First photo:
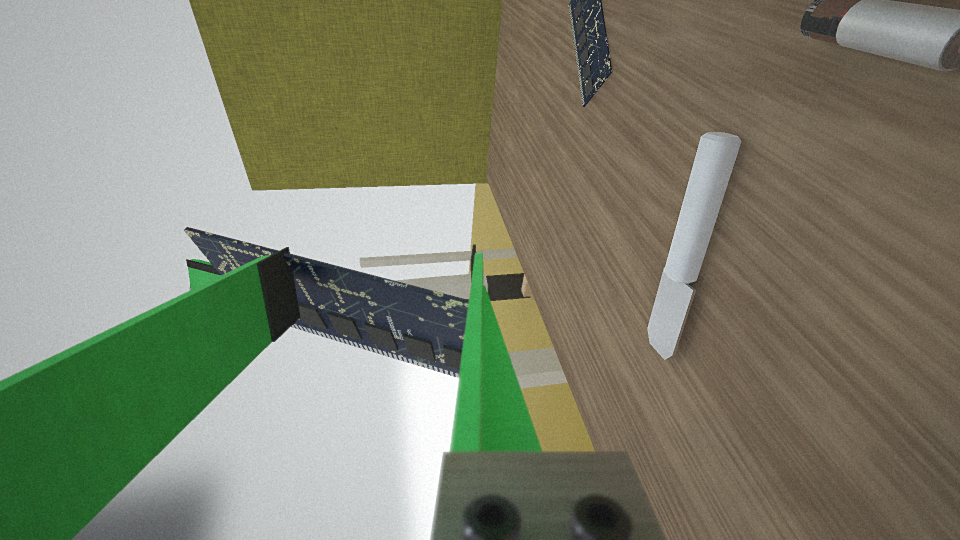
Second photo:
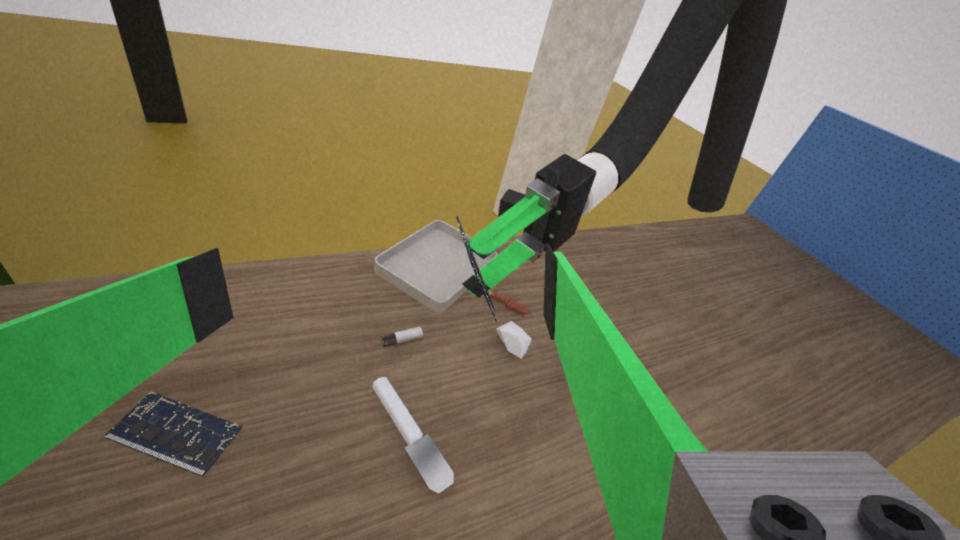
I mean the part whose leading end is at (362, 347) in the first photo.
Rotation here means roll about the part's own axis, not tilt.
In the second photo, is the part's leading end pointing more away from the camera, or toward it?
Toward

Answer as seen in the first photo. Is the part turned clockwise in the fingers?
Yes

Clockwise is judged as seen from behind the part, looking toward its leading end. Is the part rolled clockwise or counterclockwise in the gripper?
Clockwise

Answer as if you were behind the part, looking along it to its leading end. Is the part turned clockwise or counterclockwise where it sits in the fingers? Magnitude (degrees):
18° clockwise
